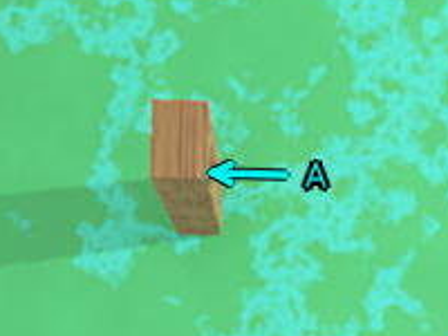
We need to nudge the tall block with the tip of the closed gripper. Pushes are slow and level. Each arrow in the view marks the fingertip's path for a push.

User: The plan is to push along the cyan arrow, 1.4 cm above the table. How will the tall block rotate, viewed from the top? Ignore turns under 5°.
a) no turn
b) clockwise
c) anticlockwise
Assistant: c
